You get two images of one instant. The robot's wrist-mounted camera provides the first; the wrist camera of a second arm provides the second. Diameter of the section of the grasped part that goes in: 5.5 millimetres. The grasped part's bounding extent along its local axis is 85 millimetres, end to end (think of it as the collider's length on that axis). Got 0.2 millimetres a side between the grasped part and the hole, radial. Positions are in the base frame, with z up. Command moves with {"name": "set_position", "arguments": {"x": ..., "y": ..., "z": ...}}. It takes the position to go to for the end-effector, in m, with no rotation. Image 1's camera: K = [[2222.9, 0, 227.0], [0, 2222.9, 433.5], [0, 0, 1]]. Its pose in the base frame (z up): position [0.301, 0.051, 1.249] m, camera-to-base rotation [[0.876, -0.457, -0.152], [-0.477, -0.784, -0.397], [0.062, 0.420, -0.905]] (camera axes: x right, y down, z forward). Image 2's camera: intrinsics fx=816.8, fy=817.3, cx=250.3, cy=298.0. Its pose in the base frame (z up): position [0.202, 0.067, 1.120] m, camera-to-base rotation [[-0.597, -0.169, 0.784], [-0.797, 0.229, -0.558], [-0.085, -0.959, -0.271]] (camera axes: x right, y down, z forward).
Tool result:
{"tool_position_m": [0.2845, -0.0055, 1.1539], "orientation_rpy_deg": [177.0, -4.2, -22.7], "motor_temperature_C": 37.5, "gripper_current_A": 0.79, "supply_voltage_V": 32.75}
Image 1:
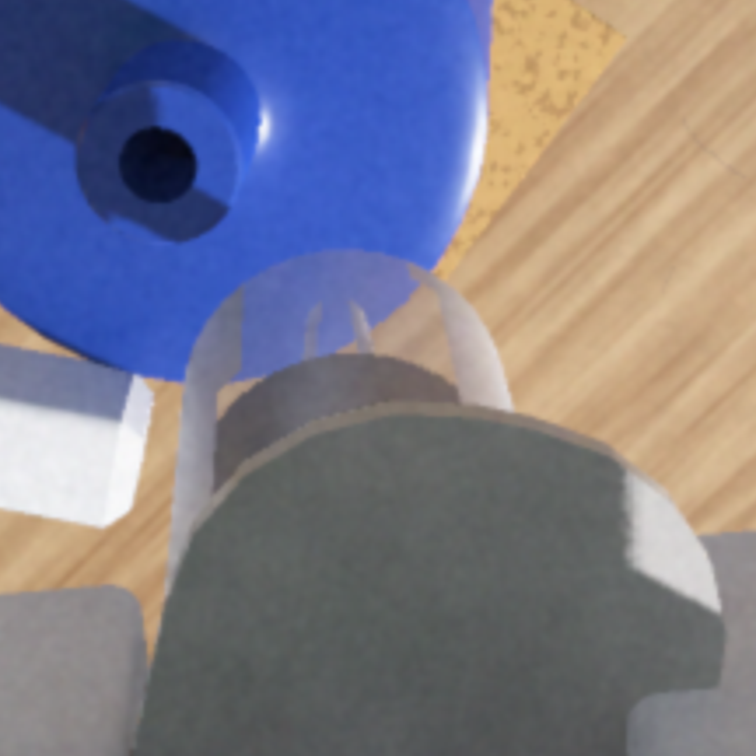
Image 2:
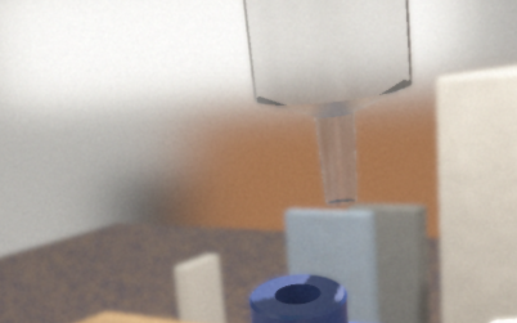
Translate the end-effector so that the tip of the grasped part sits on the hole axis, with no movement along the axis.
{"name": "set_position", "arguments": {"x": 0.2772, "y": 0.0095, "z": 1.1511}}
